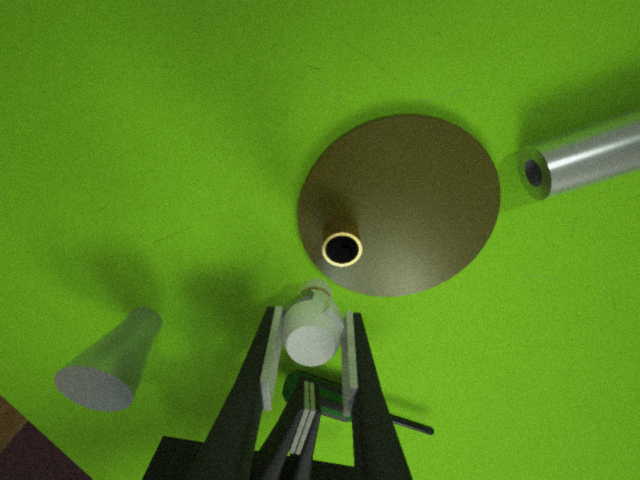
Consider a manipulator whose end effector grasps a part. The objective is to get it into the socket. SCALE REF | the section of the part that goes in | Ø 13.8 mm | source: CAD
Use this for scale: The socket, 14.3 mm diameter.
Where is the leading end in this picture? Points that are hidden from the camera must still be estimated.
x=316, y=289

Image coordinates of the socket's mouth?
x=342, y=250

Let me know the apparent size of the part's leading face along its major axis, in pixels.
25 px

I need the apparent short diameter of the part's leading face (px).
22 px

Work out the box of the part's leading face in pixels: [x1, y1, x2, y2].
[303, 278, 328, 300]

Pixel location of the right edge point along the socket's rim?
x=357, y=250

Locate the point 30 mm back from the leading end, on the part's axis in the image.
x=311, y=332

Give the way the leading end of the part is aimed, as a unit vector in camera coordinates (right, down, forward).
[0.03, -0.32, 0.95]

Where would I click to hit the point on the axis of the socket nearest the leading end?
x=343, y=270

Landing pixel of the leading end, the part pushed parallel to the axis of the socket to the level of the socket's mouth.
x=317, y=268

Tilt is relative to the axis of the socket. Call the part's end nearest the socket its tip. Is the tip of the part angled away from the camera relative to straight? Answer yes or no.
yes

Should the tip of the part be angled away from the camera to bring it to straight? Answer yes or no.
no

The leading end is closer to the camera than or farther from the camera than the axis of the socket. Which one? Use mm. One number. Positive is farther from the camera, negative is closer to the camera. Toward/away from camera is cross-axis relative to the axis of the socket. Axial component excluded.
10.5

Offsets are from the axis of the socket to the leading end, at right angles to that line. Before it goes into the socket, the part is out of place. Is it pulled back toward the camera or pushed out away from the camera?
Pushed out

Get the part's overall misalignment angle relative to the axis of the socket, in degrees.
12°
